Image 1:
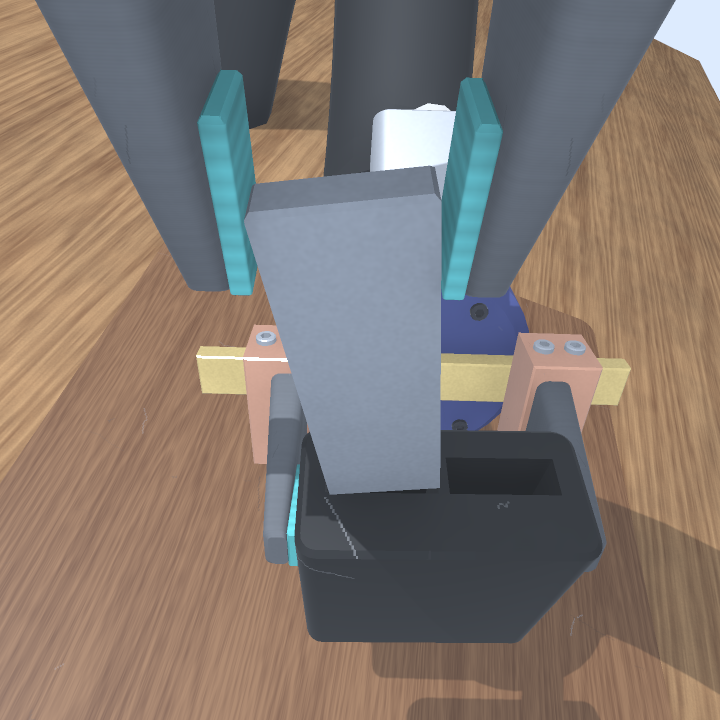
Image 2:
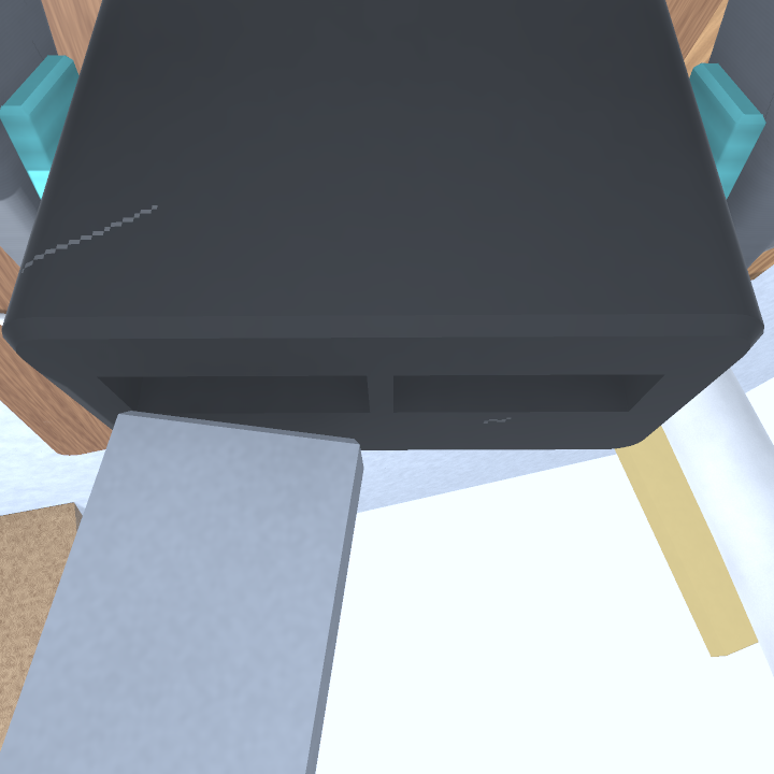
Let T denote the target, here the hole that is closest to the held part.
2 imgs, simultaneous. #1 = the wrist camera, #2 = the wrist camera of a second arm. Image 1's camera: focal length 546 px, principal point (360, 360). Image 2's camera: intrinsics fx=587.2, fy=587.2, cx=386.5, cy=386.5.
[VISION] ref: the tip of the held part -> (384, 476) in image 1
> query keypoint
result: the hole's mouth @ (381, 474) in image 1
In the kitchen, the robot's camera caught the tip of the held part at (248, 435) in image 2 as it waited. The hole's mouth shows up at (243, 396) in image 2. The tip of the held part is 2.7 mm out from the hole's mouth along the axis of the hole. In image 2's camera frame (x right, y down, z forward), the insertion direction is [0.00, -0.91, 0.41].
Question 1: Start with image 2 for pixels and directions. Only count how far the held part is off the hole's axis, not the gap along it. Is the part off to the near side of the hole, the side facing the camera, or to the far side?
far

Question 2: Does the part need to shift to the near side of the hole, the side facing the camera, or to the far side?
near

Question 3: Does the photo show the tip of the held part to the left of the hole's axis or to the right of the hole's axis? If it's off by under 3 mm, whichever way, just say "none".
none

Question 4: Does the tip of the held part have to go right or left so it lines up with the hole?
left

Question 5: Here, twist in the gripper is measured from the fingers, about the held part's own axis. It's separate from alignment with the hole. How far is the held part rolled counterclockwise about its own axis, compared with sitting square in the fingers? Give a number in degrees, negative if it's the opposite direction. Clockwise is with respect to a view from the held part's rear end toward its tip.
0

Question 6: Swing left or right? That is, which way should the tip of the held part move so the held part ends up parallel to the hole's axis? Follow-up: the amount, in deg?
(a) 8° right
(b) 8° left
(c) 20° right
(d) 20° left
b

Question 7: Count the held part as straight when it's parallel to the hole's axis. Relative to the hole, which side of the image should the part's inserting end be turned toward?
Left
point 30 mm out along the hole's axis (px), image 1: (394, 368)
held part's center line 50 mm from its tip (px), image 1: (349, 248)
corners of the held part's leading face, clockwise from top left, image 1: (334, 467), (433, 460), (436, 486), (333, 493)
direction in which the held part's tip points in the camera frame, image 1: [0.11, 0.66, 0.75]
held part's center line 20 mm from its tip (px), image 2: (180, 710)
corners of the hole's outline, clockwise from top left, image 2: (96, 376), (366, 375), (370, 412), (136, 413)
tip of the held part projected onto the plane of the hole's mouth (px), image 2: (251, 405)
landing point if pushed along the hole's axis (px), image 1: (383, 484)

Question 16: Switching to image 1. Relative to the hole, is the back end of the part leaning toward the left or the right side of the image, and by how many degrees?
Toward the left side, 8 degrees

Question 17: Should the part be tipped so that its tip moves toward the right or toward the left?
Its tip should move toward the left.

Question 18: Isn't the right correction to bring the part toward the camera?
No
